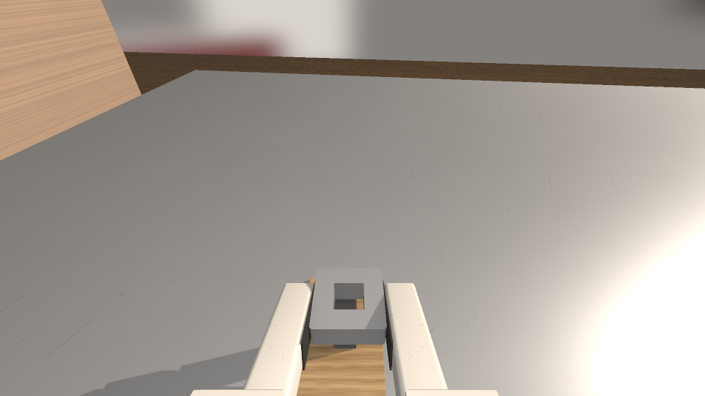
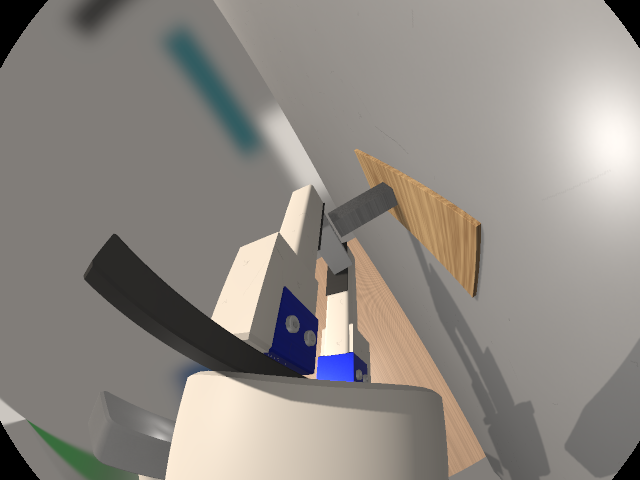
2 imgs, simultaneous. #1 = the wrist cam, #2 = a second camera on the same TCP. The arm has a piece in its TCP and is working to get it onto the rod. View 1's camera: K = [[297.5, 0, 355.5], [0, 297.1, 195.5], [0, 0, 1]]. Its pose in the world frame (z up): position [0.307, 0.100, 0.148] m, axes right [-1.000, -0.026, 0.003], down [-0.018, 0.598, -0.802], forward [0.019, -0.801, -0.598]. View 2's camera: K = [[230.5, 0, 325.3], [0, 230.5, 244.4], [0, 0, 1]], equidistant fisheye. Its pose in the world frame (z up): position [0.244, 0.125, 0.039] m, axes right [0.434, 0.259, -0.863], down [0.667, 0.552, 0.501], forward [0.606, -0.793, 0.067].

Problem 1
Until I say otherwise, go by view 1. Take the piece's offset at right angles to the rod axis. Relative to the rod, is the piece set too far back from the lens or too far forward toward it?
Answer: Too far forward toward the lens, 9.2 mm.
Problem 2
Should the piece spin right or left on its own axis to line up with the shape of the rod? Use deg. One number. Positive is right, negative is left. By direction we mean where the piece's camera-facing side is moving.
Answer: -1
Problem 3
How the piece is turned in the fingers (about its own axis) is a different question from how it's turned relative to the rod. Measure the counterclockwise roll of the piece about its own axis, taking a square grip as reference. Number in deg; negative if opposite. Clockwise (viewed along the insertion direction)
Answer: 0
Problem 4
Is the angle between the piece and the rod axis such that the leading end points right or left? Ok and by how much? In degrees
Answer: 0°
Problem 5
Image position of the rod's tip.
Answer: (343, 294)
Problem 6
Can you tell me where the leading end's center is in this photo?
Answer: (349, 311)
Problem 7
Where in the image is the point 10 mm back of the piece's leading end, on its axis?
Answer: (348, 296)
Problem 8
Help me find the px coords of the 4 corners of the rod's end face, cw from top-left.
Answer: (332, 283), (356, 283), (356, 305), (330, 305)
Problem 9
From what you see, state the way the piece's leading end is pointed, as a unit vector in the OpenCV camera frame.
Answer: [0.00, 0.81, 0.59]
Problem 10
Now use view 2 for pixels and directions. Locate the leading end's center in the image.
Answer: (334, 231)
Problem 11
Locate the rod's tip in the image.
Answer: (334, 225)
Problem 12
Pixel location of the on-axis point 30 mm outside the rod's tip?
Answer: (286, 253)
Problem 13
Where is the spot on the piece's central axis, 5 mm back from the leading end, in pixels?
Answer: (326, 236)
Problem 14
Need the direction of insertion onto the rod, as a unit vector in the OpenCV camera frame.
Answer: [0.86, -0.50, -0.07]
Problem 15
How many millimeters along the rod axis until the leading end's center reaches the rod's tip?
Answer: 1.4 mm
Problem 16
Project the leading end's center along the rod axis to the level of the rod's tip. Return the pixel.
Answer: (337, 230)
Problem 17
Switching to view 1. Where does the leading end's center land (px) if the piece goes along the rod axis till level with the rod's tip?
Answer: (349, 313)
